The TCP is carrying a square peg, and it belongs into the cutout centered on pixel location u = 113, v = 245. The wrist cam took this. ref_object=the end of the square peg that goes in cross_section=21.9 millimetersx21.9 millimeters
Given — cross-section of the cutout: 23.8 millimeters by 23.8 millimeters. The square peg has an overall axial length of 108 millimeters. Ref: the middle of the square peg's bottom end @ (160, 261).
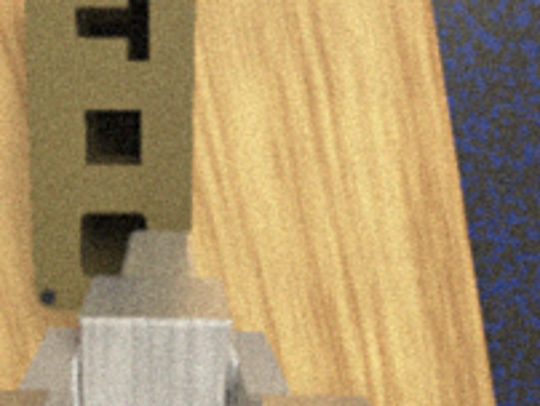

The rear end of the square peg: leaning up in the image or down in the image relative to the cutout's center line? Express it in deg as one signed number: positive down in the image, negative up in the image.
2
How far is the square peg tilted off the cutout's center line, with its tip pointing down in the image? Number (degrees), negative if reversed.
-2
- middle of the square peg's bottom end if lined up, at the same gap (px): (113, 247)
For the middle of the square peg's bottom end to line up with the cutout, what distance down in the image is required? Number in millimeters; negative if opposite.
-5.0
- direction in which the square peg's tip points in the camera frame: [0.02, -0.25, 0.97]
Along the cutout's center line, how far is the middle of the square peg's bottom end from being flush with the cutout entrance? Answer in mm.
Unclear when looking along the axis: roughly 0 to 19 mm. A look from the side would help.
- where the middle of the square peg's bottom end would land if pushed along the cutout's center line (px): (160, 258)
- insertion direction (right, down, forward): [0.01, -0.22, 0.97]
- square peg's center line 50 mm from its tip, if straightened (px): (160, 300)
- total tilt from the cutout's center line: 2°
